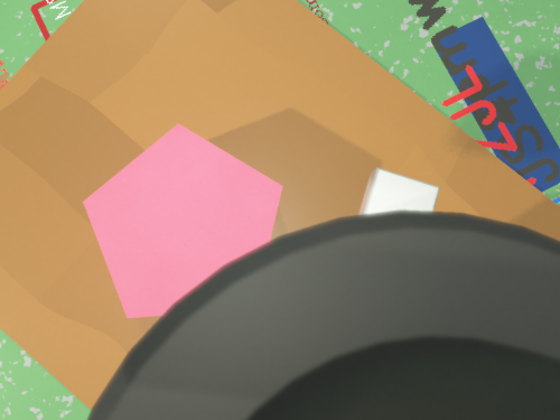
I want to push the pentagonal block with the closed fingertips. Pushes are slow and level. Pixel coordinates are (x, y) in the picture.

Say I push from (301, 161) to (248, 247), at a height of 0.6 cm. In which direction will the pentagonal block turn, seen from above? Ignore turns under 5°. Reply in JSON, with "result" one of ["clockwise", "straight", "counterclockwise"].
{"result": "clockwise"}
